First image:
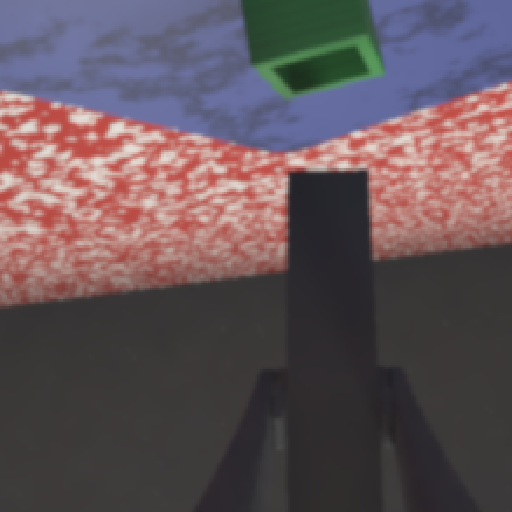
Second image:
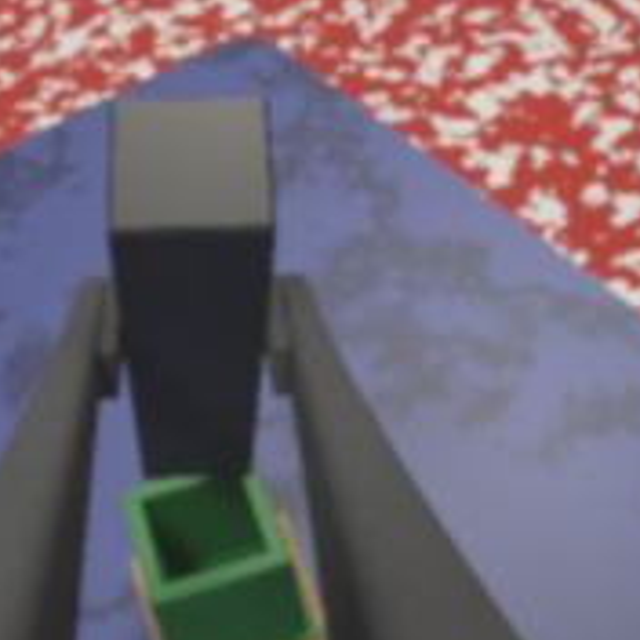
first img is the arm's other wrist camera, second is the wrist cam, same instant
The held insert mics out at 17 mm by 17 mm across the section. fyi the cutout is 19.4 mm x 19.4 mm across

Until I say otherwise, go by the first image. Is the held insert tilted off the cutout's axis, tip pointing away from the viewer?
Yes
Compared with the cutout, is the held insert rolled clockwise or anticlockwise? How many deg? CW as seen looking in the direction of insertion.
14° clockwise
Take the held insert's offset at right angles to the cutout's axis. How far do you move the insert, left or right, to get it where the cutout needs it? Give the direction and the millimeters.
4 mm right
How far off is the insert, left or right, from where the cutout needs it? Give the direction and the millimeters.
4 mm left
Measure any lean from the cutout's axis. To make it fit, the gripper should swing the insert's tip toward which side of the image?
Left
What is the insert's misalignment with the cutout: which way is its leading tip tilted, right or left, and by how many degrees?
Right, 8 degrees
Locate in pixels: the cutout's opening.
[322, 70]
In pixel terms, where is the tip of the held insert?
[328, 187]
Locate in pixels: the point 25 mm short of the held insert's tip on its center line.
[330, 295]
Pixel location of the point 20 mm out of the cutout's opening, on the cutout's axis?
[339, 153]
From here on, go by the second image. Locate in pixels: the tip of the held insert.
[196, 429]
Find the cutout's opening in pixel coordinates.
[202, 525]
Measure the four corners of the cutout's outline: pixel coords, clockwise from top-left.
[139, 499], [240, 468], [269, 551], [162, 585]
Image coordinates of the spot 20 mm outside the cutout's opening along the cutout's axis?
[180, 461]
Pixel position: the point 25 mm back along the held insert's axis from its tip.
[194, 365]
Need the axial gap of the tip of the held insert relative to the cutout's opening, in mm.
27
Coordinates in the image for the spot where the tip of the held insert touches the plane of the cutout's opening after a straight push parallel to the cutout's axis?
[224, 520]
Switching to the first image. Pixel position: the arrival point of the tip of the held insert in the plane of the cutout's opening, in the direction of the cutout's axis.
[306, 74]
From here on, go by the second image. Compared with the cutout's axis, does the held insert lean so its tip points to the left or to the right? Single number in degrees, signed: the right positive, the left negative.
-5
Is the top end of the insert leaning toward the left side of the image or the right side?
Right side
